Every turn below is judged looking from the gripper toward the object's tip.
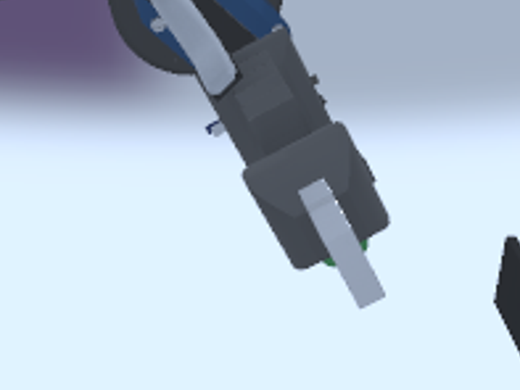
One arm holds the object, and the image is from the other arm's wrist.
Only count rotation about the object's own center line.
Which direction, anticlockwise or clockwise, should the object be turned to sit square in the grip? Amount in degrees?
19° clockwise
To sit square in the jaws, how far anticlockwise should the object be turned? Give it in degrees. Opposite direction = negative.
-19
